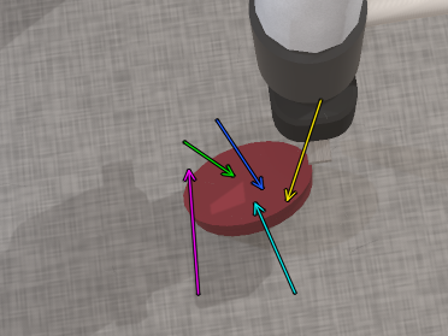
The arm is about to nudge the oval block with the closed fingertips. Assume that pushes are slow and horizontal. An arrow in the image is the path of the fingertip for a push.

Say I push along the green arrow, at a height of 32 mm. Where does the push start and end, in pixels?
From [184, 142] to [233, 175]

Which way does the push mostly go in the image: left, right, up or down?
right

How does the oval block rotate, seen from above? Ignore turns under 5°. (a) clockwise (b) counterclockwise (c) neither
c
